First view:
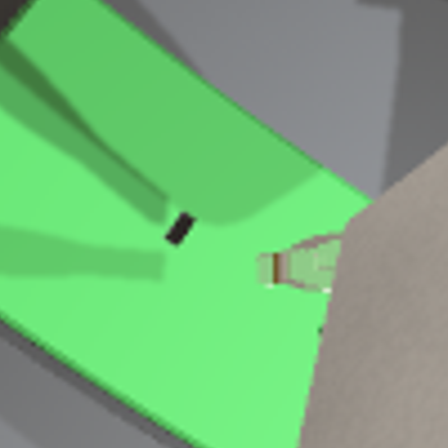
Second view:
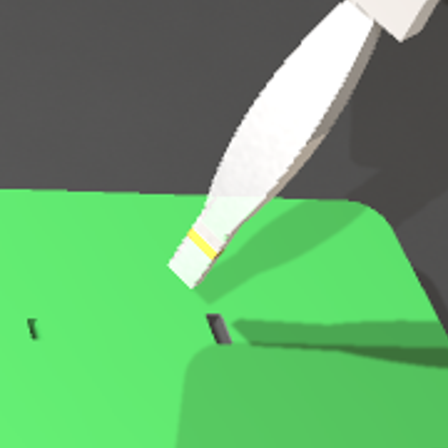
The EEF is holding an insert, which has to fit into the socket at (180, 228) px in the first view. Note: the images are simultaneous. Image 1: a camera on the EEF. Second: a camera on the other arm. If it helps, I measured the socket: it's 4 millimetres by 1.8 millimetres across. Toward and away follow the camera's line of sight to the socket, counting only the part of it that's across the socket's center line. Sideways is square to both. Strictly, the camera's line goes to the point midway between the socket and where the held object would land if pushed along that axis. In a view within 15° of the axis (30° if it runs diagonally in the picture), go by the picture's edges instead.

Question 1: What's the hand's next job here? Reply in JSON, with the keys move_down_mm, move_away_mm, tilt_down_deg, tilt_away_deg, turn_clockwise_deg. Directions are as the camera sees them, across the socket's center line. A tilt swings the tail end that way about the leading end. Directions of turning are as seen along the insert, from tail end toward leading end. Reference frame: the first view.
{"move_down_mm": -4.7, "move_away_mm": -7.1, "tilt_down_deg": 3, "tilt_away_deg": -2, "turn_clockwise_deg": 31}
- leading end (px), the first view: (263, 269)
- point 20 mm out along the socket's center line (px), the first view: (231, 227)
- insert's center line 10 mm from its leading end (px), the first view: (297, 267)
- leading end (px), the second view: (183, 274)
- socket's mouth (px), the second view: (219, 329)
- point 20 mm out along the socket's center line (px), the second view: (310, 199)
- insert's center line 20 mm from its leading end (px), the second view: (281, 131)
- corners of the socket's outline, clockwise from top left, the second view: (206, 314), (220, 314), (231, 343), (217, 343)
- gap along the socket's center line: 9.1 mm
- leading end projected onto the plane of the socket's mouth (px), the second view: (149, 329)
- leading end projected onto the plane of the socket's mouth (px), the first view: (238, 268)
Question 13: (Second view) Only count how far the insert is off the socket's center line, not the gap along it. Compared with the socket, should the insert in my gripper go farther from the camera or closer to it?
It should go farther from the camera.
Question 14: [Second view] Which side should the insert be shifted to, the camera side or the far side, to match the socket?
The far side, 5.8 mm.
